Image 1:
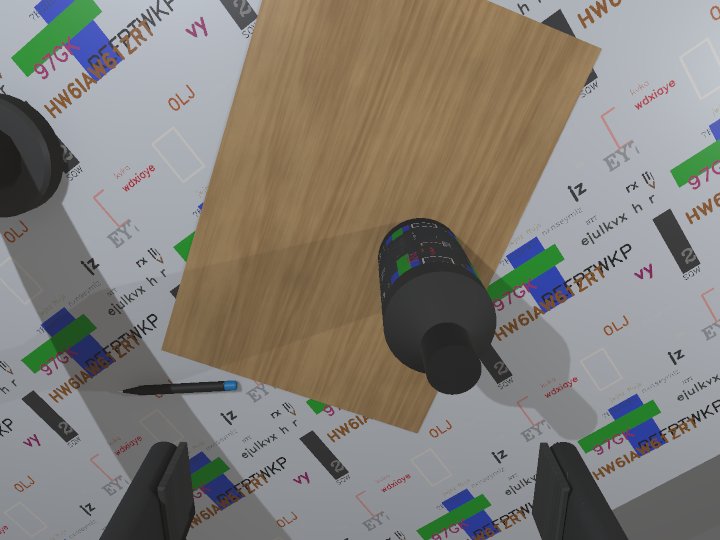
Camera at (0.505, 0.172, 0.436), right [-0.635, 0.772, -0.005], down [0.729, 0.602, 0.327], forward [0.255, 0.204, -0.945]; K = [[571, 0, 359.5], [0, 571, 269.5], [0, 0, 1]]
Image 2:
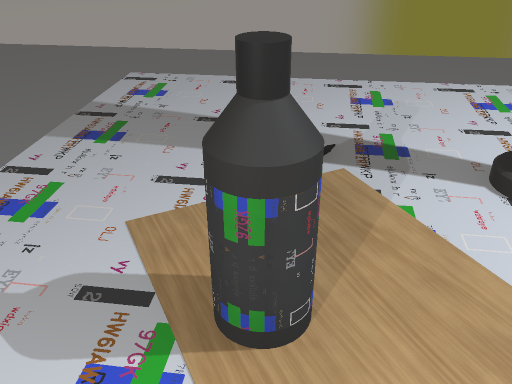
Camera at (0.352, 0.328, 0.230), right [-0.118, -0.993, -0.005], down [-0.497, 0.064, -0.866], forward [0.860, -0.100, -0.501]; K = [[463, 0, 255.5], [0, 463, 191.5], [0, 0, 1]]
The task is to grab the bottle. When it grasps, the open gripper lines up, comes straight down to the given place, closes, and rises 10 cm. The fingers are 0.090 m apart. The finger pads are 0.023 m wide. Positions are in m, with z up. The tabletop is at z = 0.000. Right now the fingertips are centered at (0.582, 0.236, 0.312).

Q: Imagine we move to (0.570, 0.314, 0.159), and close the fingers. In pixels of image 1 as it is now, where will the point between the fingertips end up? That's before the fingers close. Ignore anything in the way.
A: (489, 348)

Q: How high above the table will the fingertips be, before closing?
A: 0.159 m

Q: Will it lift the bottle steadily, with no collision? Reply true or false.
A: true
